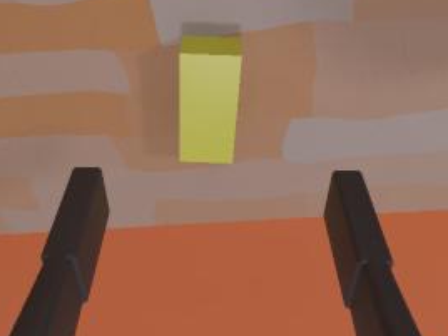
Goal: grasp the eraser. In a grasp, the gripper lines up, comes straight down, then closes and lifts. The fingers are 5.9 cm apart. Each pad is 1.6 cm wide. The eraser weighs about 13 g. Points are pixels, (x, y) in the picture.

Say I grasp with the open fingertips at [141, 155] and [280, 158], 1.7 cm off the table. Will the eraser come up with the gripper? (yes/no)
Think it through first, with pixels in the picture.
Way in: clear.
Between the pads: nothing. They close 0.4 cm short of it.
Answer: no
